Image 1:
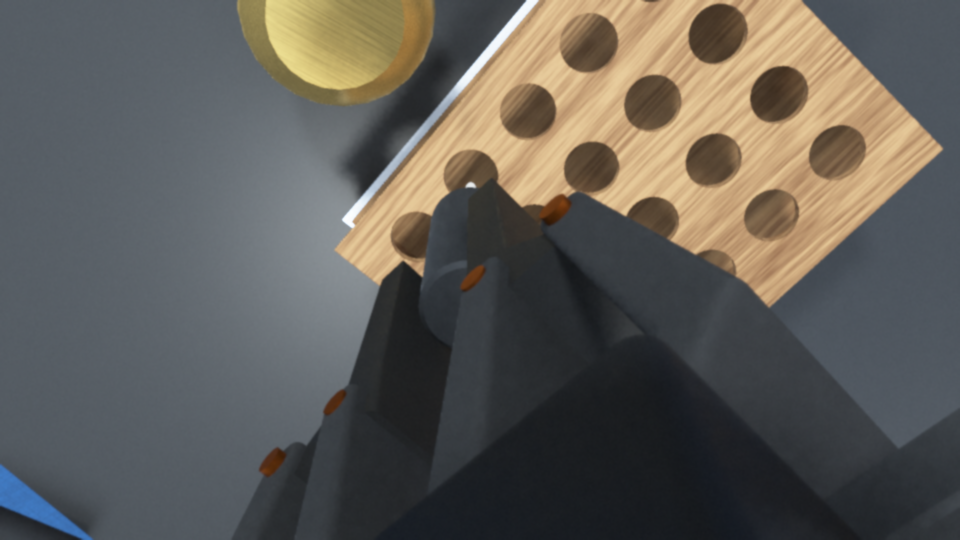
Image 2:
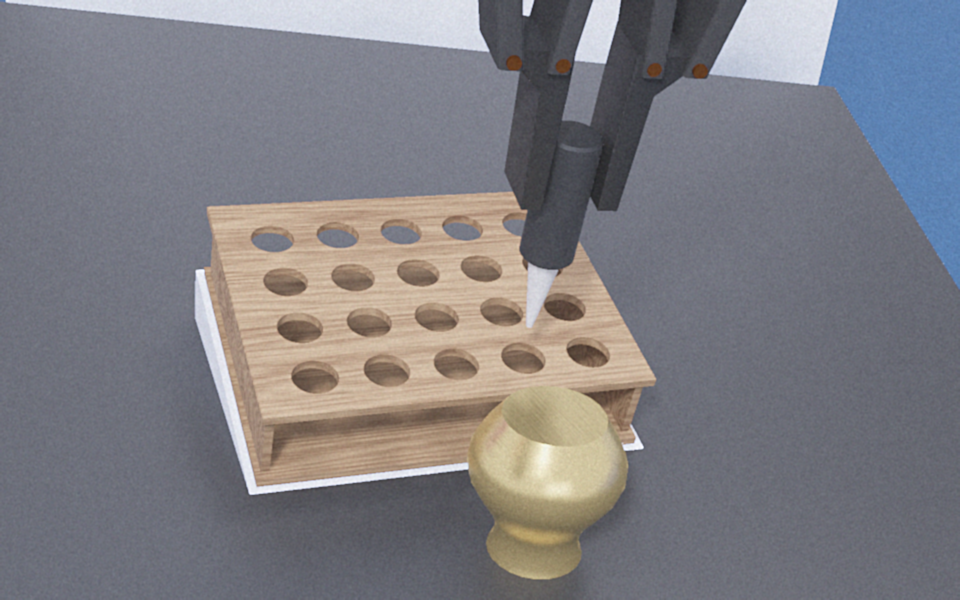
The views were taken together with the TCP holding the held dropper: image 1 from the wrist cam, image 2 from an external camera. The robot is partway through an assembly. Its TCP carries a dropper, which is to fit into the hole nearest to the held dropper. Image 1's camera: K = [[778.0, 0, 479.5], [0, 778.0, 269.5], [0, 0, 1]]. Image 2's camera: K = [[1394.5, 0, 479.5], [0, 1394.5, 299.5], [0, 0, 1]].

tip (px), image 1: (470, 186)
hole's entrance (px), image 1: (471, 176)
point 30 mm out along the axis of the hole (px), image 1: (467, 203)
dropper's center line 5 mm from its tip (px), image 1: (470, 192)
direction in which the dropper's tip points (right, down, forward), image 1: [-0.01, -0.39, 0.92]
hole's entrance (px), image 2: (523, 358)
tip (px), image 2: (529, 325)
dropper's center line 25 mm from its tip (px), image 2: (543, 267)
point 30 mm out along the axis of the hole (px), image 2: (539, 294)
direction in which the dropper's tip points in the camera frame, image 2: [-0.17, 0.79, 0.59]
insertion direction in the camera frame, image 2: [-0.16, 0.76, 0.63]
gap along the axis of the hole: 16 mm
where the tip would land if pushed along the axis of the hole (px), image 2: (520, 359)
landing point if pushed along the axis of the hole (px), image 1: (472, 173)

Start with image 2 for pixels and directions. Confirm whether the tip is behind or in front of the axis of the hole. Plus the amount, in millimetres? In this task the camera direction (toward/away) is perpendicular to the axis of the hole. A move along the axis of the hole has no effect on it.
1 mm in front

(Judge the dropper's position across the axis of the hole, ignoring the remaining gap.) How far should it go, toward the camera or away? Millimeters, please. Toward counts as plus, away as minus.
-1 mm

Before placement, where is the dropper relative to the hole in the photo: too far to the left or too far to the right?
It's too far to the left.

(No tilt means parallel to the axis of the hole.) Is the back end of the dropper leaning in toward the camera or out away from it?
away
